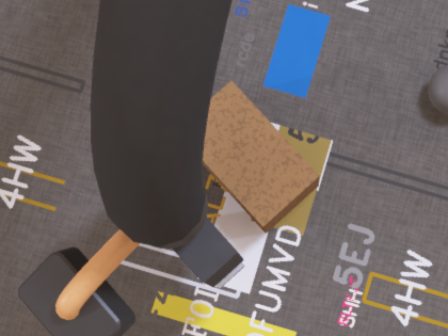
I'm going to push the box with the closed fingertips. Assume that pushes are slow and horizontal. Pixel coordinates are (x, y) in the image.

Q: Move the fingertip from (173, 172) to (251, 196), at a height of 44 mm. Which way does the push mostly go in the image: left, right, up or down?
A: right

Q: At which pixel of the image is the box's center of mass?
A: (249, 158)

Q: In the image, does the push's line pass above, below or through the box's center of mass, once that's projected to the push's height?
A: Below it

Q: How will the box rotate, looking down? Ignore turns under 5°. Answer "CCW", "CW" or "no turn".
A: CCW
